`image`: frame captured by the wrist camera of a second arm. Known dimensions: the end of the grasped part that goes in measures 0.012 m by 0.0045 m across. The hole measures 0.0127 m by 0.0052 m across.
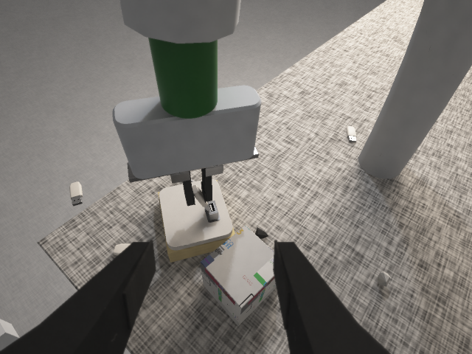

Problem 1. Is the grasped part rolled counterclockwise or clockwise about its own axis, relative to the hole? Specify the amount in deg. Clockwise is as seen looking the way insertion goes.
Unclear from this view: somewhere between 9.0° clockwise and 20.0° counterclockwise. I'd look again from closer, or from another side.
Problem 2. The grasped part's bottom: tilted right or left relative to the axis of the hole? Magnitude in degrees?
19.7° right
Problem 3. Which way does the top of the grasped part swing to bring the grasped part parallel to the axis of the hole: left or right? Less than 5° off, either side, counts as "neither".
right
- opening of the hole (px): (212, 207)
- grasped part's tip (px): (207, 206)
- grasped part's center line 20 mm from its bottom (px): (201, 198)
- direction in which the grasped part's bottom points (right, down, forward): [0.29, 0.56, 0.77]
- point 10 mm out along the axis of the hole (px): (211, 202)
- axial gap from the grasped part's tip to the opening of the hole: 2.4 mm
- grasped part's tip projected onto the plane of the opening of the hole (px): (207, 207)
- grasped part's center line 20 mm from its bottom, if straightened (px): (207, 196)
